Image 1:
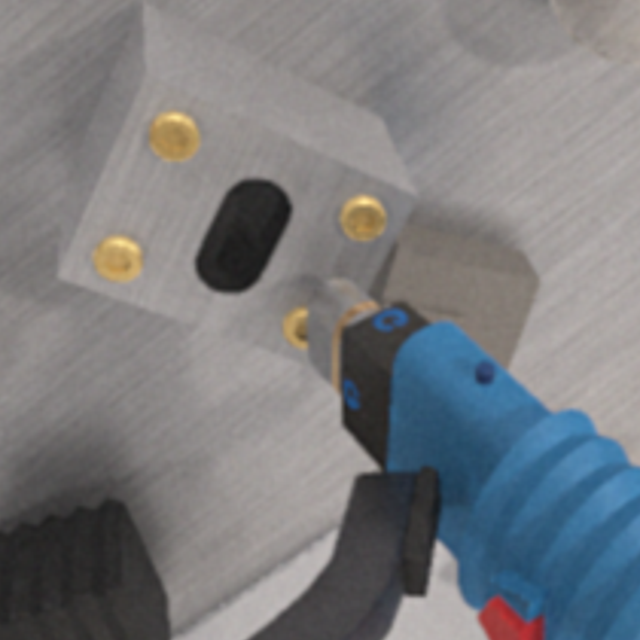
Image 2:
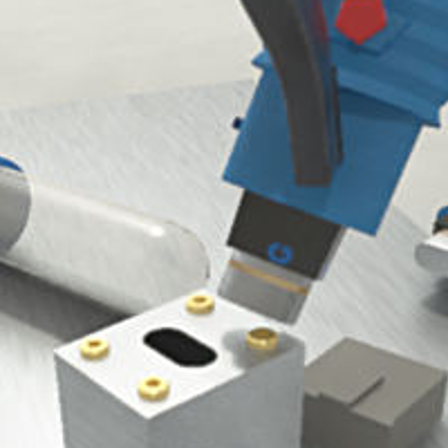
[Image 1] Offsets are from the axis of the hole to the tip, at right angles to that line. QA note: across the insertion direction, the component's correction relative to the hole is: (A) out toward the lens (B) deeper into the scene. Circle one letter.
A
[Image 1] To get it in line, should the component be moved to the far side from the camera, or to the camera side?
To the camera side, 12 mm.
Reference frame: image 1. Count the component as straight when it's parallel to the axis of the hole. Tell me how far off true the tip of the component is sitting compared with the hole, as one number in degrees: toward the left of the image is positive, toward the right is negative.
25°
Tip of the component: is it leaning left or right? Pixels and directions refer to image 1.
Left.
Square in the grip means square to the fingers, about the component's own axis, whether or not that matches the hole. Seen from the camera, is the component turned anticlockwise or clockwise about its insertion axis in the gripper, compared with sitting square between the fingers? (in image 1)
Clockwise
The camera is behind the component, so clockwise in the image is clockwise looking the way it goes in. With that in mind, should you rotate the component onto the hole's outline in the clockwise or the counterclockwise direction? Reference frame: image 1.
Rotate it in the clockwise direction.
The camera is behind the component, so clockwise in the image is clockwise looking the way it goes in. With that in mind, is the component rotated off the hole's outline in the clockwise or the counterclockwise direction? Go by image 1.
It's rotated off in the counterclockwise direction.
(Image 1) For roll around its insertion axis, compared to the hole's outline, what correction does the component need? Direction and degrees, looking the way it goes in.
Clockwise 31°
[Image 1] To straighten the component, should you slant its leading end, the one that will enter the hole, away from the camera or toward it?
away
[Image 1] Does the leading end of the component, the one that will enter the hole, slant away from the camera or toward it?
toward
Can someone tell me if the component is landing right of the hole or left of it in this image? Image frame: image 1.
It's landing right of it.
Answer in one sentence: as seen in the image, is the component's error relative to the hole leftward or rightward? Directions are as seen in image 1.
Its error is rightward.
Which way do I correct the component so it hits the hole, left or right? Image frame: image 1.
left
